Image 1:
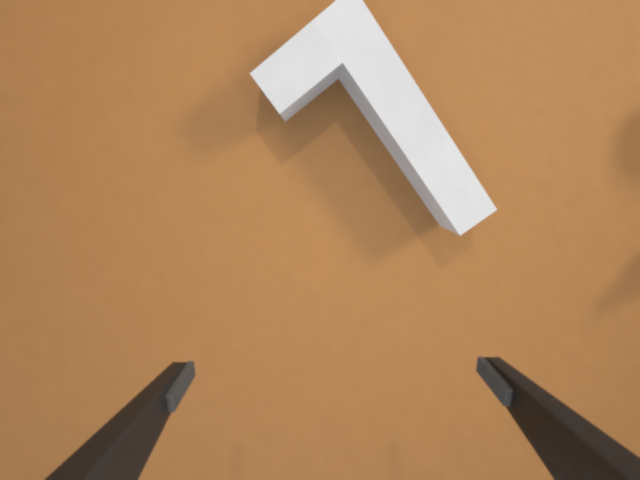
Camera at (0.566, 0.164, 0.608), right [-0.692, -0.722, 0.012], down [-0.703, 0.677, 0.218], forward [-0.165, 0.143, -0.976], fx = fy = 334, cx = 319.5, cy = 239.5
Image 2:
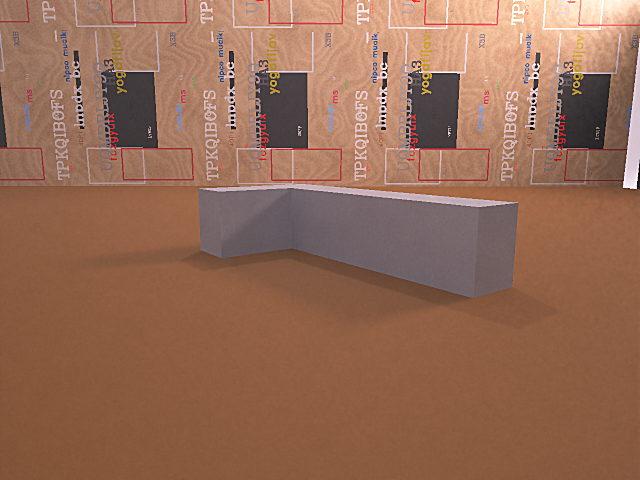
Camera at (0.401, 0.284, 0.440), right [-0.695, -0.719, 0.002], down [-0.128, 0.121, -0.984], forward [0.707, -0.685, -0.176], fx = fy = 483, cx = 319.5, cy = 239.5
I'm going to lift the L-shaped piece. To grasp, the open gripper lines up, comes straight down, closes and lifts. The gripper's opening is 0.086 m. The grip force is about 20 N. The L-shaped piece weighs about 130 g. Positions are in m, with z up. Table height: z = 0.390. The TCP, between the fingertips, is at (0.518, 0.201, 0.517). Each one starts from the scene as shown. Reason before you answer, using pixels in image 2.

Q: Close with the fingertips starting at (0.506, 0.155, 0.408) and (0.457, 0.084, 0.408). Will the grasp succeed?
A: Open fingertips: (375, 245) and (597, 239)
Their height above the table: 0.018 m
Way in: clear.
The fingers overlap it by 0.014 m from their tips.
They only catch its edge, so the first finger pushes it aside.
Answer: No

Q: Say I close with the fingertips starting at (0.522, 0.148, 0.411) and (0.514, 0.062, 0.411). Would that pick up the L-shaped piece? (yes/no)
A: Open fingertips: (354, 230) and (483, 213)
Their height above the table: 0.021 m
Way in: clear.
The fingers overlap it by 0.011 m from their tips.
Width at the pads: 0.024 m
Once gripped, the pads press on it about 5° from head-on.
Weight: about 130 g
Center of mass: (336, 224), 0.043 m horizontally from the middle of where it's gripped
The pads can hold that.
Answer: yes

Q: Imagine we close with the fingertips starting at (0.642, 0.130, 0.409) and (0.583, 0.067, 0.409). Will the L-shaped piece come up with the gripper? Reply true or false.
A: Open fingertips: (222, 206) and (369, 206)
Their height above the table: 0.019 m
Way in: clear.
The fingers overlap it by 0.013 m from their tips.
They meet a corner or a slope.
That's too steep for friction to hold.
Answer: false

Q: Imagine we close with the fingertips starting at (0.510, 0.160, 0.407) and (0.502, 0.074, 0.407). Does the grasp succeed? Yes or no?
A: Open fingertips: (357, 250) and (495, 227)
Their height above the table: 0.017 m
Way in: clear.
The fingers overlap it by 0.015 m from their tips.
Width at the pads: 0.024 m
Once gripped, the pads press on it head-on.
Weight: about 130 g
Center of mass: (336, 224), 0.056 m horizontally from the middle of where it's gripped
The pads can hold that.
Answer: Yes

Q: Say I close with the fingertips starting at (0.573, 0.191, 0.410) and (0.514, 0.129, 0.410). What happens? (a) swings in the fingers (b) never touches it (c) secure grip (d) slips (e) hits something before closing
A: Open fingertips: (185, 229) and (402, 229)
Their height above the table: 0.020 m
Way in: a finger hits the L-shaped piece at (405, 199).
Answer: e
